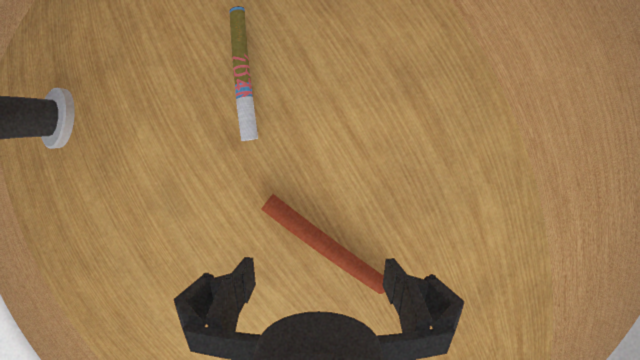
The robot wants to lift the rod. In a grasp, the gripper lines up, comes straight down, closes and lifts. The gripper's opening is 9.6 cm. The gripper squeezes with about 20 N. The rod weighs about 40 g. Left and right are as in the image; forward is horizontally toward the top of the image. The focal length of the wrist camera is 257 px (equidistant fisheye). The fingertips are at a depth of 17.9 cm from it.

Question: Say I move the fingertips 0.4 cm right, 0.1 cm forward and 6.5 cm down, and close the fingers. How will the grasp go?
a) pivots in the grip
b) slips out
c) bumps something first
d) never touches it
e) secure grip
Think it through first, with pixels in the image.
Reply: Open fingertips: (274, 239) and (373, 240)
Their height above the table: 1.4 cm
Way in: clear.
The fingers overlap it by 0.6 cm from their tips.
They meet a corner or a slope.
That's too steep for friction to hold.
Answer: b

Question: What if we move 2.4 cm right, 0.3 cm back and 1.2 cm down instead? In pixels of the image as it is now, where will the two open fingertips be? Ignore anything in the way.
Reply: (288, 269) and (408, 267)

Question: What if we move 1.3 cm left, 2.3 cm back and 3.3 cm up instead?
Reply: (230, 320) and (372, 325)
